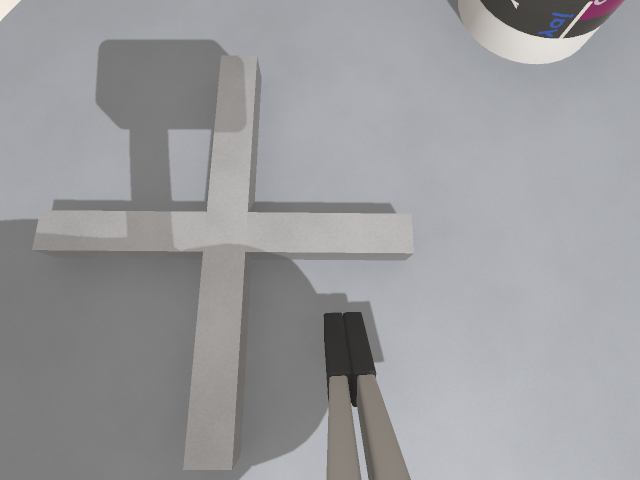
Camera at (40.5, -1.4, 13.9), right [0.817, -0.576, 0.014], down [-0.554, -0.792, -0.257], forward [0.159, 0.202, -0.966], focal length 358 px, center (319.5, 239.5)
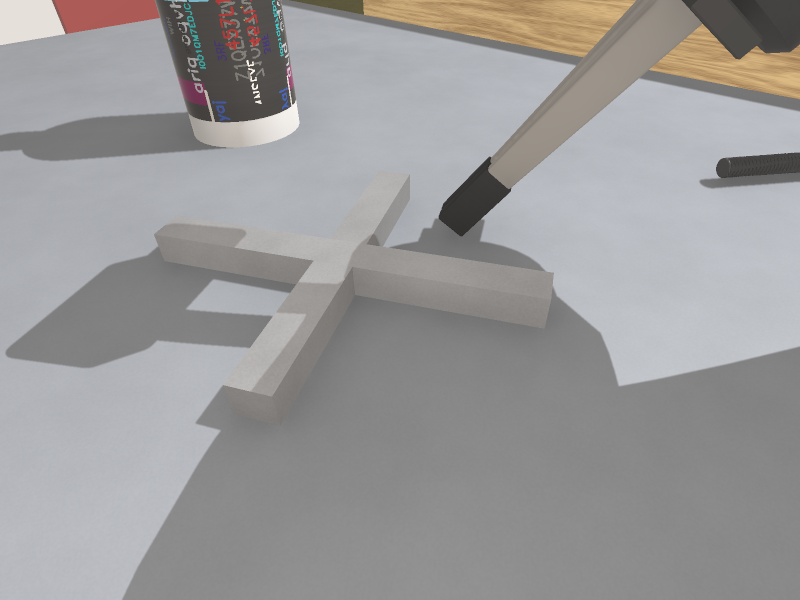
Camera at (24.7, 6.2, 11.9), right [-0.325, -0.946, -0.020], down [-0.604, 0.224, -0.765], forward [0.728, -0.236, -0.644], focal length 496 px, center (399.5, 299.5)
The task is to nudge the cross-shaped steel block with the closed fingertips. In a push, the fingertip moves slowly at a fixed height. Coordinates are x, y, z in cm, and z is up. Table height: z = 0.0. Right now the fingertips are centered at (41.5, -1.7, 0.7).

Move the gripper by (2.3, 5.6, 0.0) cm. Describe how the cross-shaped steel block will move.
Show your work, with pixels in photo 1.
The push goes from (342, 327) to (305, 176).
In photo 1, it goes mostly up.
The center of mass is at (229, 236).
The push's line passes right of the center of mass.
Pushing up, right of the center of mass, turns it counterclockwise.
Answer: It slides, and turns counterclockwise by about 25° (seen from above).

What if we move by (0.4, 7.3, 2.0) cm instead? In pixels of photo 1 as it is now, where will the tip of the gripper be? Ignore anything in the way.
(231, 142)
